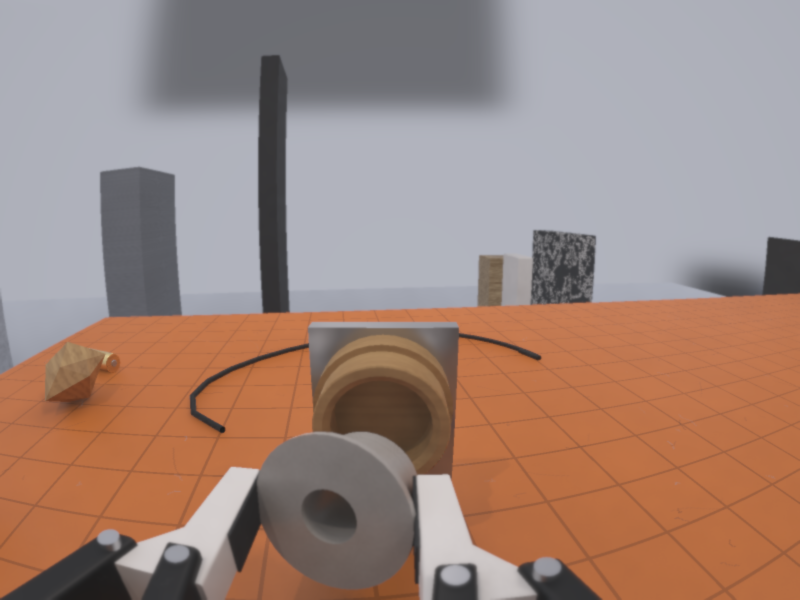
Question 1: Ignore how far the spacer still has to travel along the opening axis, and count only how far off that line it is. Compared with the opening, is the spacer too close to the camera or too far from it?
Too far
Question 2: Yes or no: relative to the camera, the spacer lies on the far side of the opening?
Yes
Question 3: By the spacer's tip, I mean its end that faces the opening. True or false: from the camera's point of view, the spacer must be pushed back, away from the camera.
False
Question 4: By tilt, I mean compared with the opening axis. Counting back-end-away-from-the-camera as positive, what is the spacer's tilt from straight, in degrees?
-12 degrees
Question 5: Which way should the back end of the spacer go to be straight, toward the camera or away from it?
Away from the camera, by 12°.
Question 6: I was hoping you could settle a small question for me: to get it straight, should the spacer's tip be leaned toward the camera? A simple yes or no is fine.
Yes
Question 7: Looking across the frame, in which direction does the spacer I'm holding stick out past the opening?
To the left.
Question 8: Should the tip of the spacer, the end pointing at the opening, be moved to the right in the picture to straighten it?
No
